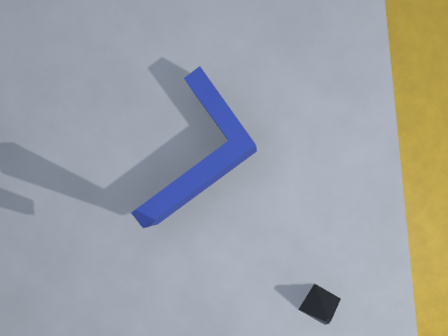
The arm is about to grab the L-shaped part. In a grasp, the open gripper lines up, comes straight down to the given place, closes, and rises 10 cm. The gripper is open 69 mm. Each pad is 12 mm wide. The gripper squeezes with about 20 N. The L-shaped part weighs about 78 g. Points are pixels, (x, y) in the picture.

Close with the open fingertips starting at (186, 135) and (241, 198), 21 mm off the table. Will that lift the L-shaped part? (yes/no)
yes
